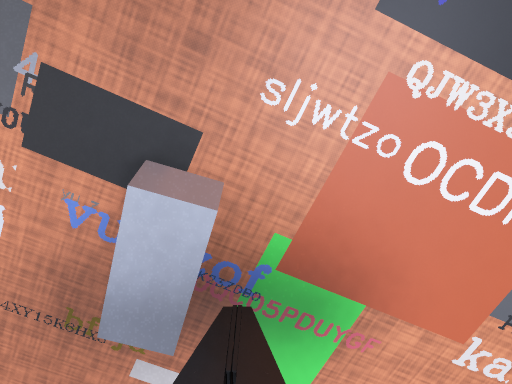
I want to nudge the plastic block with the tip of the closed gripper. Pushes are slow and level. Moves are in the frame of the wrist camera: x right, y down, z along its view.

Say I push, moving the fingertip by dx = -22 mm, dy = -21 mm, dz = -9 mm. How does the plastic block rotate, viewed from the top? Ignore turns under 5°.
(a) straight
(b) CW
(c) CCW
a
